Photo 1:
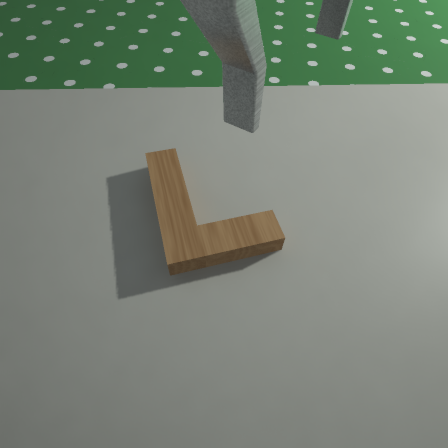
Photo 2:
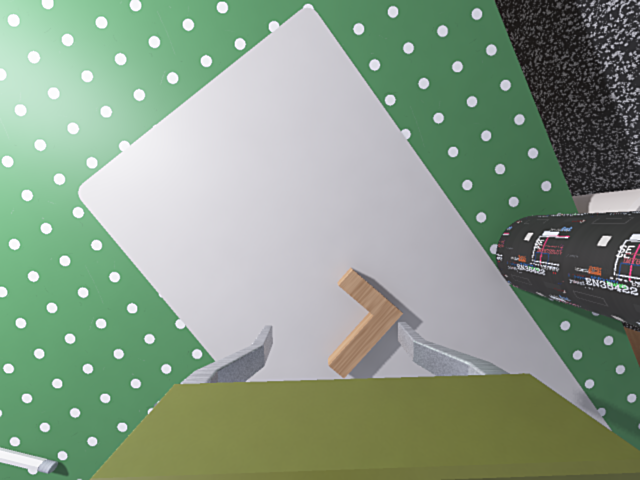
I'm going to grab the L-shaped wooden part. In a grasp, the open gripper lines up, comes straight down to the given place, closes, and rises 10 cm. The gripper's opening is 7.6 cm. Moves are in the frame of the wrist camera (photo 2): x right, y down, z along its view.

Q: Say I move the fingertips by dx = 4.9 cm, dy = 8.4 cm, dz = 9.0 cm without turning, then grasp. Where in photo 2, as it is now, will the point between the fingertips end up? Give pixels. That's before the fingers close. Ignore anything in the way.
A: [378, 379]

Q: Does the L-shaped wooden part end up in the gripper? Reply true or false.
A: false
